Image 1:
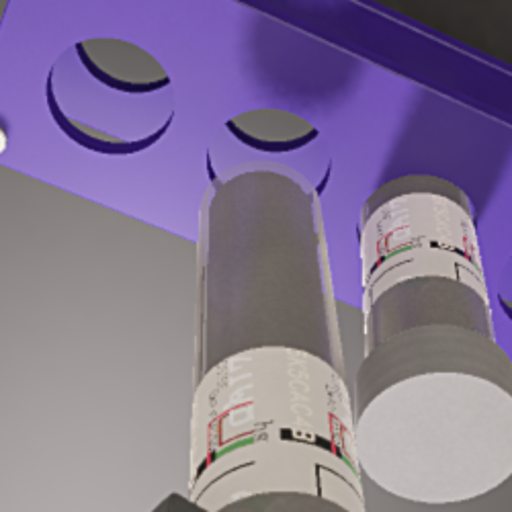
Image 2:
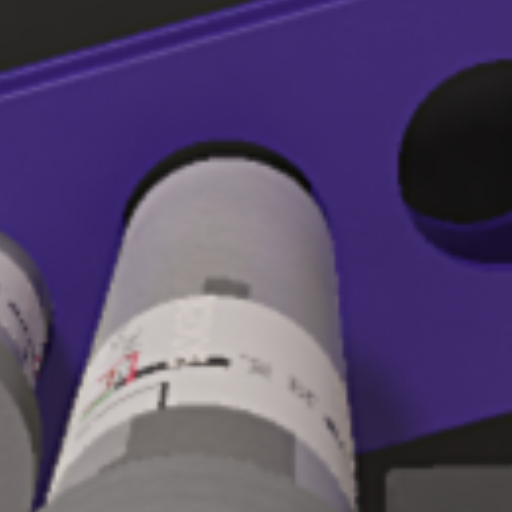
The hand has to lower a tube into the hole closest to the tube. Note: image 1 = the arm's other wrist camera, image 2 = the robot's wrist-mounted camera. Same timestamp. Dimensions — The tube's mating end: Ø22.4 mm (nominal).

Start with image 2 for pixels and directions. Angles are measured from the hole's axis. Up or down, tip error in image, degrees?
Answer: Up 4°
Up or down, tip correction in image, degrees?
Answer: Down 4°
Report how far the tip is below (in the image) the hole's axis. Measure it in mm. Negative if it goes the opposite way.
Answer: -1.3
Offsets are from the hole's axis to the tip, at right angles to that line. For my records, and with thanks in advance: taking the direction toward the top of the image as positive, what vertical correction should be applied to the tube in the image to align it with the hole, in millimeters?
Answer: -1.3 mm
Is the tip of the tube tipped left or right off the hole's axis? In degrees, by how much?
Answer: 3° right
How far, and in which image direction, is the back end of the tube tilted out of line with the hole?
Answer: 3° to the left
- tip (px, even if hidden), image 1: (260, 212)
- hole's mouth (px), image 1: (268, 164)
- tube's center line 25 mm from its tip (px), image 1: (264, 287)
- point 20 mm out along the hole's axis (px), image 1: (263, 217)
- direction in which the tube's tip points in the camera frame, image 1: [-0.07, -0.54, 0.84]
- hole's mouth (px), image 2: (224, 244)
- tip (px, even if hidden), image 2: (228, 260)
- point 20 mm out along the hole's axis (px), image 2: (229, 278)
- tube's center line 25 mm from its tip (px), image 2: (222, 323)
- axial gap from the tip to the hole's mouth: 16.4 mm
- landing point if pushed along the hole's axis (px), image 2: (224, 233)
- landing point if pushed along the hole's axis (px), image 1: (264, 169)
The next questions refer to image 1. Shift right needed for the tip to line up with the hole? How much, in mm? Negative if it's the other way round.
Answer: 0.7
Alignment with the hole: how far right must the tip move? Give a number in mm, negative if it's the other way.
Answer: 0.7
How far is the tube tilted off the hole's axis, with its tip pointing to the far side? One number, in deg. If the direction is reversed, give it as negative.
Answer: 1
